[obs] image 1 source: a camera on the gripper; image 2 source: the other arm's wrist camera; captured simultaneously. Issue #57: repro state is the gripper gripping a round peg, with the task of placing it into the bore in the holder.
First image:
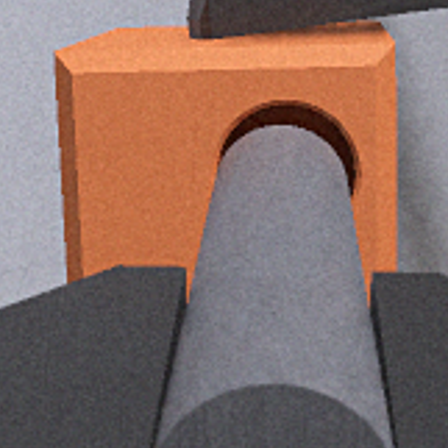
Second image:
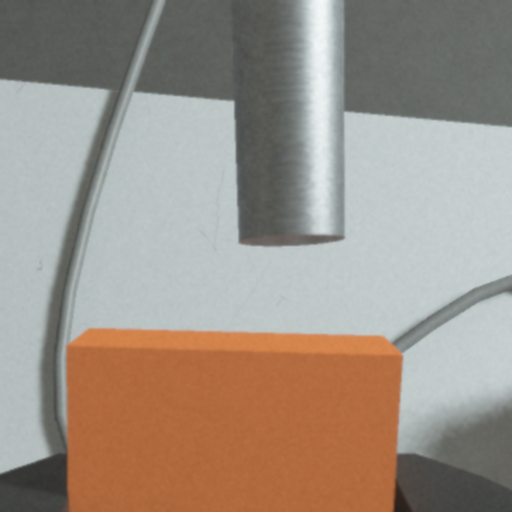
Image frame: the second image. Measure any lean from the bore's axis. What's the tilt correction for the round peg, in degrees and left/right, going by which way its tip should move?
3.5° left

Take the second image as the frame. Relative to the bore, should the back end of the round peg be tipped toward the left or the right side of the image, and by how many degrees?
Toward the right side, 3.5 degrees
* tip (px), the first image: [280, 192]
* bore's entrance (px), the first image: [285, 175]
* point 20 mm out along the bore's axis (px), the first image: [280, 205]
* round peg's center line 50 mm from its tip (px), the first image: [276, 346]
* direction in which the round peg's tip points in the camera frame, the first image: [0.02, -0.31, 0.95]
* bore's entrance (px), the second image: [288, 334]
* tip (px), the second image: [291, 240]
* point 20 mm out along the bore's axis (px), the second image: [295, 161]
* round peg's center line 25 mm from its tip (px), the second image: [287, 11]
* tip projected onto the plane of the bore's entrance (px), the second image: [287, 334]
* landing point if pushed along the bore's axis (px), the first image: [283, 176]
